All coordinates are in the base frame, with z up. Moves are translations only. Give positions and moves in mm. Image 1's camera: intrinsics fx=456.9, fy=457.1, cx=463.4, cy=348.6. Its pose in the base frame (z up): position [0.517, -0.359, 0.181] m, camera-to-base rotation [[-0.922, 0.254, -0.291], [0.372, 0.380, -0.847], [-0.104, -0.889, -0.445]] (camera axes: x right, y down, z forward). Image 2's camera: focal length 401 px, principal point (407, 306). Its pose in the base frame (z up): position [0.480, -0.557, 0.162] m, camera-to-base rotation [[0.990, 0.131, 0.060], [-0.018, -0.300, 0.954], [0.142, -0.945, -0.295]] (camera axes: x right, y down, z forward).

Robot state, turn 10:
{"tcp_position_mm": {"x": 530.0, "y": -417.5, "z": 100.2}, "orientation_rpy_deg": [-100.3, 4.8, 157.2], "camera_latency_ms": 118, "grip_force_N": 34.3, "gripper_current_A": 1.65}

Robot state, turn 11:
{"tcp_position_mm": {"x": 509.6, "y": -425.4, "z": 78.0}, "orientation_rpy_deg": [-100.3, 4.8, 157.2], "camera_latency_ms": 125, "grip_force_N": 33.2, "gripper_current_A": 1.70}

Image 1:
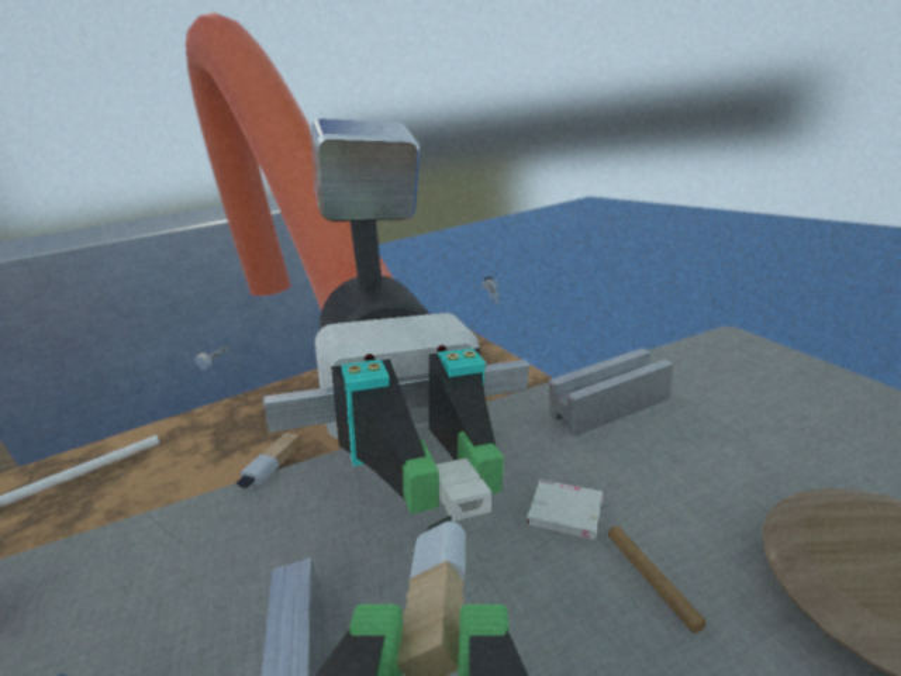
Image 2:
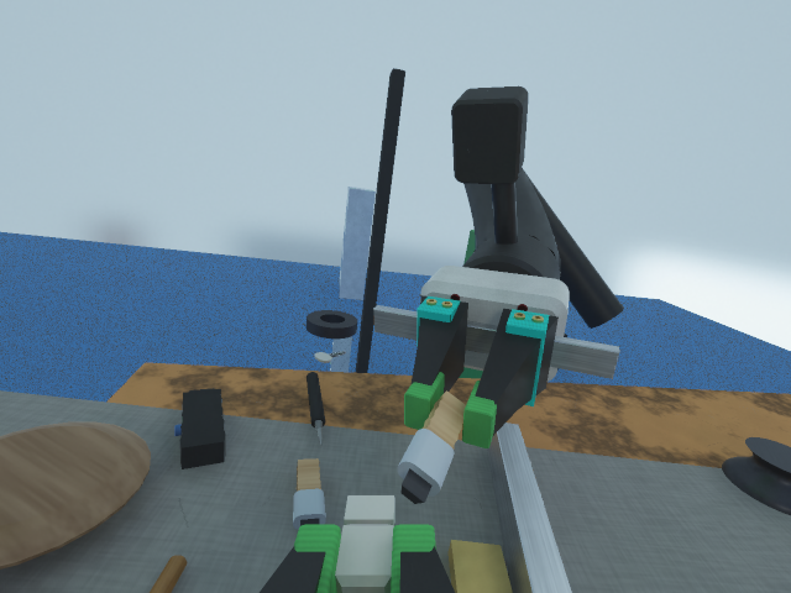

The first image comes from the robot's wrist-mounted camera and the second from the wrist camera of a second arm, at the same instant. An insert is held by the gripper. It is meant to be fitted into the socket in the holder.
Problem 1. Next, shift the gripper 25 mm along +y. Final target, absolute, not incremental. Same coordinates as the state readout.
{"x": 509.6, "y": -400.4, "z": 78.0}

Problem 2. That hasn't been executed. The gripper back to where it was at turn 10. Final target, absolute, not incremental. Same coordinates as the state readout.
{"x": 530.0, "y": -417.5, "z": 100.2}

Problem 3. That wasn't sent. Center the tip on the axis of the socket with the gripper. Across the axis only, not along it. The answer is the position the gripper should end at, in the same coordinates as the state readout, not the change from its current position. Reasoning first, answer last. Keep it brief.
Now at {"x": 509.6, "y": -425.4, "z": 78.0}
Move by {"x": -11.3, "y": 0.1, "z": -0.7}
x: 509.6 - 11.3 = 498.3
y: -425.4 + 0.1 = -425.3
z: 78.0 - 0.7 = 77.3
Answer: {"x": 498.3, "y": -425.3, "z": 77.3}

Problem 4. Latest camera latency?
125 ms
